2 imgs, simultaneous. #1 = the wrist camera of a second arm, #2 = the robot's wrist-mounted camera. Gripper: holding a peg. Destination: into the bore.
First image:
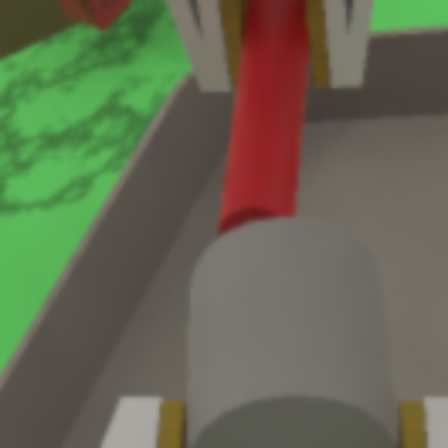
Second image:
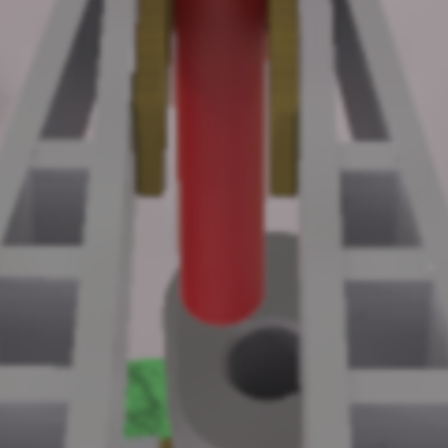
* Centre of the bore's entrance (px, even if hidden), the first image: x=294, y=304
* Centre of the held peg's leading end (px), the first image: x=255, y=237
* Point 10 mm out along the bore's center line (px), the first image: x=291, y=241
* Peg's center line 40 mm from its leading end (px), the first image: x=279, y=16
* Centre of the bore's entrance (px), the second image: x=270, y=359
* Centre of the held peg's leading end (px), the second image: x=221, y=289
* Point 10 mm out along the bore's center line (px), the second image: x=262, y=287
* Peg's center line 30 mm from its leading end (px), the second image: x=220, y=58
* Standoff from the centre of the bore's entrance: 10.6 mm
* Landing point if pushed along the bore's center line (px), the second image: x=231, y=364
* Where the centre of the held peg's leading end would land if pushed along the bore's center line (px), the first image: x=256, y=303
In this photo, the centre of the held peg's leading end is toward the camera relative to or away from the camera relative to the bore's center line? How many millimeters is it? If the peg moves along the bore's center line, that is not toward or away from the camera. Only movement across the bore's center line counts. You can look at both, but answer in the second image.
Toward, 0.1 mm
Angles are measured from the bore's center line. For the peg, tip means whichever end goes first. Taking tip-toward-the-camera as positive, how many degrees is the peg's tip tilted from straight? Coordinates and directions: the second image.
-3 degrees
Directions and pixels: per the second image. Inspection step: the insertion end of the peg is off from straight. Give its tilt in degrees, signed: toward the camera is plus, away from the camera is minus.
-3°
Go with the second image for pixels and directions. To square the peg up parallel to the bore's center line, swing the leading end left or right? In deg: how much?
Right, 4°
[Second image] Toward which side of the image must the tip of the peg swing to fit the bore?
Right
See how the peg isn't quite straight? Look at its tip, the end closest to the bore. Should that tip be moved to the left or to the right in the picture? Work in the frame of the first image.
Right
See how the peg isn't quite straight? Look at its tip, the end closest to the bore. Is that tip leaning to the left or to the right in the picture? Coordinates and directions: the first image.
Left
